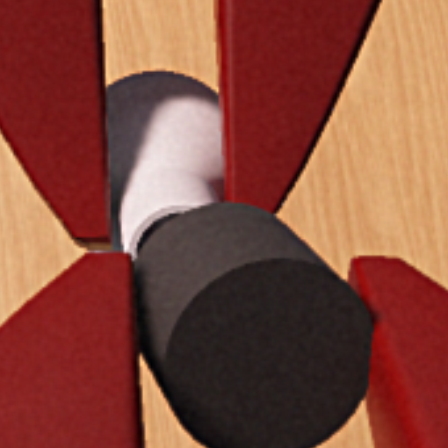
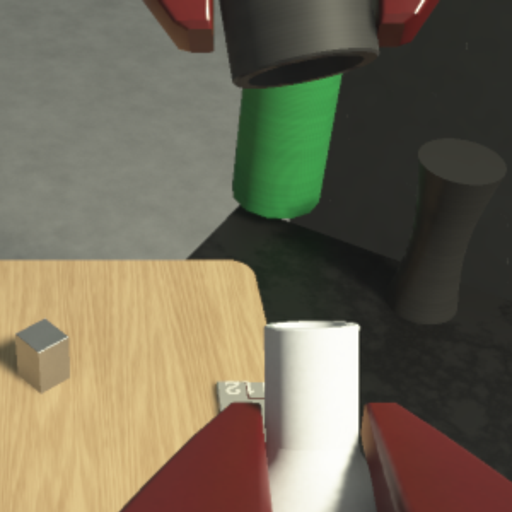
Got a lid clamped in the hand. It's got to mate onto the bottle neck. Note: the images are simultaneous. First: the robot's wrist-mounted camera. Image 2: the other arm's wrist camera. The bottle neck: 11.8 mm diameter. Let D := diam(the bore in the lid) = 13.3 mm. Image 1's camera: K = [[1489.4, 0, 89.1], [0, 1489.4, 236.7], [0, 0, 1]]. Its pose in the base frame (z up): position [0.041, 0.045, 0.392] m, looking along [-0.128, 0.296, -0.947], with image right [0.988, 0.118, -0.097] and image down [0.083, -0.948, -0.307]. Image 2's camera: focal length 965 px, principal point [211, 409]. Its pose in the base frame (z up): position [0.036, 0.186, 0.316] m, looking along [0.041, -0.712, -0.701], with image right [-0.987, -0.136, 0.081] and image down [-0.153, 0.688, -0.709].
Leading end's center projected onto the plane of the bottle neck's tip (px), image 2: [306, 328]
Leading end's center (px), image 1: [218, 294]
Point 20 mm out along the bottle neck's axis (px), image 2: [310, 159]
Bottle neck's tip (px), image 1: [180, 255]
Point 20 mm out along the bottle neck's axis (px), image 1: [196, 321]
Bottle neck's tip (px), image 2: [311, 324]
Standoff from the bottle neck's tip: 29.3 mm
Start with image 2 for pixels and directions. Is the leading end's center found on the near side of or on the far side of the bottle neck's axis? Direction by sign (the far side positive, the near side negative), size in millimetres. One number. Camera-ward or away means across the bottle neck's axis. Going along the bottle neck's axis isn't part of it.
-5.9
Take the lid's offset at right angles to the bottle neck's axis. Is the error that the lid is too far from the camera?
No
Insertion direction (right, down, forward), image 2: [0.02, 0.99, 0.16]
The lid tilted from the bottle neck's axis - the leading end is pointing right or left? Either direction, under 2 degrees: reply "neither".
Right
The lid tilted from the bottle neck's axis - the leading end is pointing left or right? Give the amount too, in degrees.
9 degrees right
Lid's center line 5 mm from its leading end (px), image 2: [298, 25]
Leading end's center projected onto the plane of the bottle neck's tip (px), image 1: [191, 202]
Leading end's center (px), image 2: [305, 71]
